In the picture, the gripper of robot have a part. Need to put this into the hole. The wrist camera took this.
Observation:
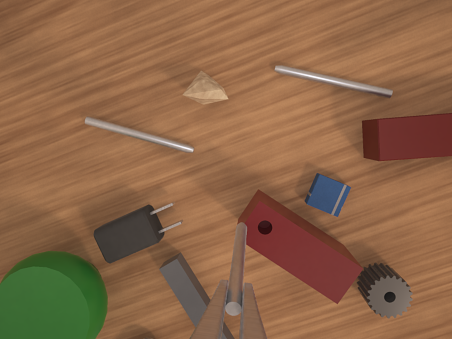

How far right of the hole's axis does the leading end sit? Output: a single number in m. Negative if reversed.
-0.012
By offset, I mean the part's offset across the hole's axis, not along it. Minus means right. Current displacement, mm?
12 mm
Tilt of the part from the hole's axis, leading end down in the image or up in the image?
up
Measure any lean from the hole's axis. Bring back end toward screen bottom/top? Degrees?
Toward screen top, 10°
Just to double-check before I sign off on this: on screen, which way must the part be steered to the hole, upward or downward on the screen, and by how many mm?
Downward, 1 mm
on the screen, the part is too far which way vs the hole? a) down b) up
b
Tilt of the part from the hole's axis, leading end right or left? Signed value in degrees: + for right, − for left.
1
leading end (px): [241, 225]
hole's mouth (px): [265, 227]
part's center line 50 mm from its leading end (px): [236, 275]
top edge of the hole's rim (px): [265, 220]
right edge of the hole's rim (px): [272, 227]
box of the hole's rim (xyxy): [257, 220, 272, 234]
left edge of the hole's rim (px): [257, 227]
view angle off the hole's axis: 14°
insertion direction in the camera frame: [0.07, -0.09, 0.99]
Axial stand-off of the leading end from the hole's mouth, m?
Can't tell exactly from nearly end-on: about 0.000 to 0.013 m. A look from the side would settle it.
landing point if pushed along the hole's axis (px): [241, 225]
